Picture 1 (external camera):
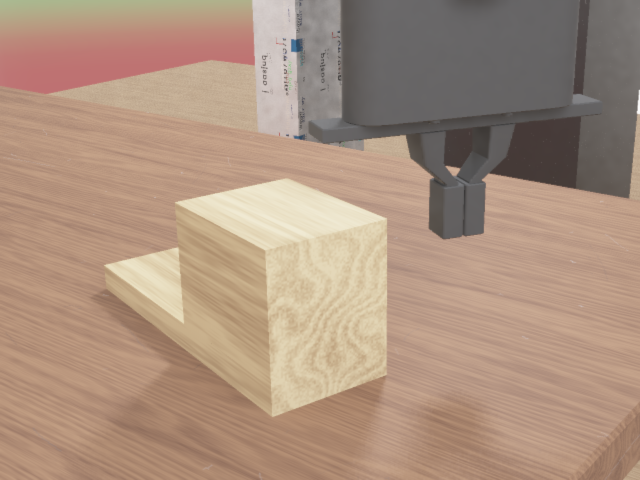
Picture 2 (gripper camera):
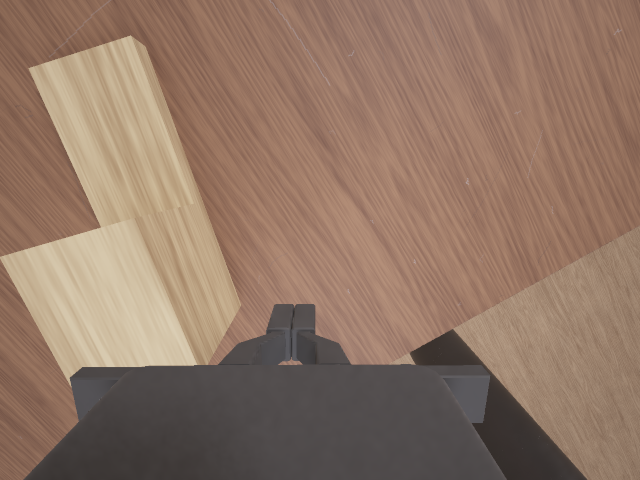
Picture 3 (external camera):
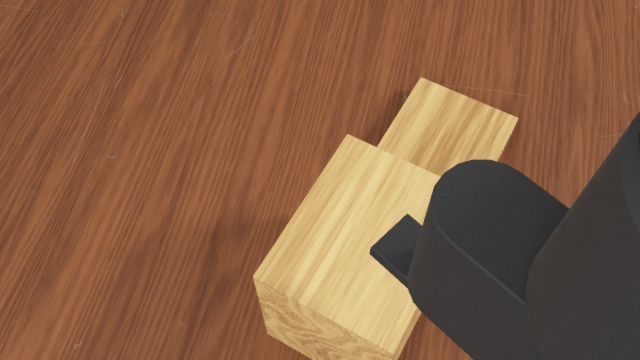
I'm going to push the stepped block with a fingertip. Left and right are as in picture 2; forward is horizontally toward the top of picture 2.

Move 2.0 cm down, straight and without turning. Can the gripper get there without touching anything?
Yes

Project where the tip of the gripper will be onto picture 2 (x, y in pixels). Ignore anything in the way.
(297, 301)
